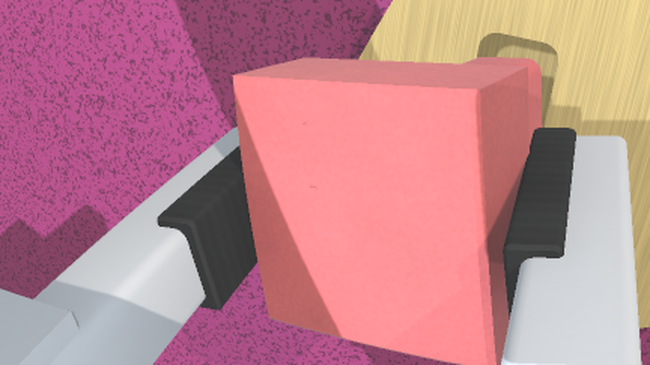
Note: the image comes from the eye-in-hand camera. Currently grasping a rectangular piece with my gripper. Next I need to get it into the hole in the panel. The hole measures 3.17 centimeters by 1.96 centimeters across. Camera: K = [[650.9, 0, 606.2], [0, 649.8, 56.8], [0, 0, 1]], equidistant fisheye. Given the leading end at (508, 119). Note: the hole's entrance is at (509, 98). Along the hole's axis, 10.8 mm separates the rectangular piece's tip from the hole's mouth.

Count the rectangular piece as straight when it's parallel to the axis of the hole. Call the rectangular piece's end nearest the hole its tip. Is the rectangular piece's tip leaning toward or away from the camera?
It's leaning away from the camera.

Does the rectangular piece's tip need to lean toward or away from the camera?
It needs to lean toward the camera.

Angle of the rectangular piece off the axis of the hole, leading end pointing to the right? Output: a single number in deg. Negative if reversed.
+15

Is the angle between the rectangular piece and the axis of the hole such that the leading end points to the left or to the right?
right

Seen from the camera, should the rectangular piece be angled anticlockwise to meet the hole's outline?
No

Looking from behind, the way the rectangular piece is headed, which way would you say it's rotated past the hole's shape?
Counterclockwise.

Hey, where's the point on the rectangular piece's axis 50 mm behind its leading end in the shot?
(405, 189)

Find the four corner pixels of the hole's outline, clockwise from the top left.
(481, 29), (562, 46), (536, 162), (461, 146)

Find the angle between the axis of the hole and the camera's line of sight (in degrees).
22°

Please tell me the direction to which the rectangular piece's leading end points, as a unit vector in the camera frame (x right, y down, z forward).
[0.19, -0.14, 0.97]

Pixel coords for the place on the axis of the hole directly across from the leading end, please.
(504, 115)

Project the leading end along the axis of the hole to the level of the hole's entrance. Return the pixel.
(513, 102)

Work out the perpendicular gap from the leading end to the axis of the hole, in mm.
1.3 mm
